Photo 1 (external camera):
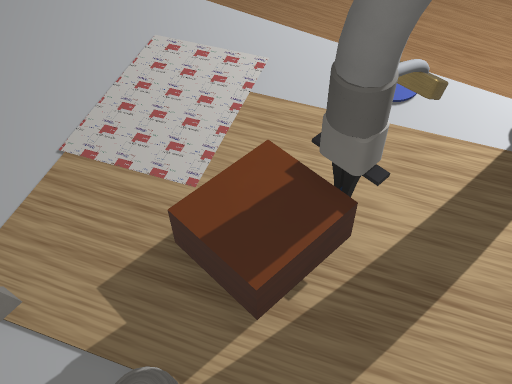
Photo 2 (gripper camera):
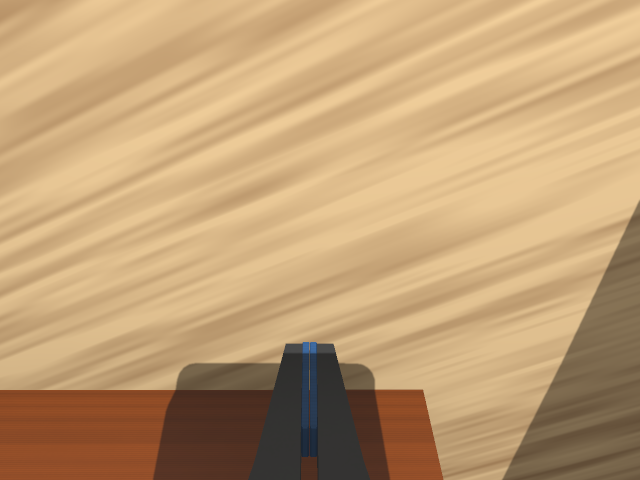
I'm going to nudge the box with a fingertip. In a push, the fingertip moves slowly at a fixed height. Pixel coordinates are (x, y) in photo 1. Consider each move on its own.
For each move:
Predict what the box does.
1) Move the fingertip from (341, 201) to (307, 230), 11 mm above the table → It slides, and turns clockwise by about 5° (seen from above).
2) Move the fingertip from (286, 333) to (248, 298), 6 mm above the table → It slides, and turns clockwise by about 15° (seen from above).
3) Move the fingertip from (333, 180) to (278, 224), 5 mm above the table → It slides along with almost no turn.
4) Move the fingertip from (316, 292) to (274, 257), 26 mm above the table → It slides, and turns clockwise by about 5° (seen from above).
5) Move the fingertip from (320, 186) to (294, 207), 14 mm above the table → It slides along with almost no turn.
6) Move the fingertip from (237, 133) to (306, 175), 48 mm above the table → It slides, and turns clockwise by about 30° (seen from above).
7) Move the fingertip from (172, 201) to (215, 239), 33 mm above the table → It slides, and turns counterclockwise by about 20° (seen from above).
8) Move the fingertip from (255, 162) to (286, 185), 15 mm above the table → It slides, and turns clockwise by about 20° (seen from above).
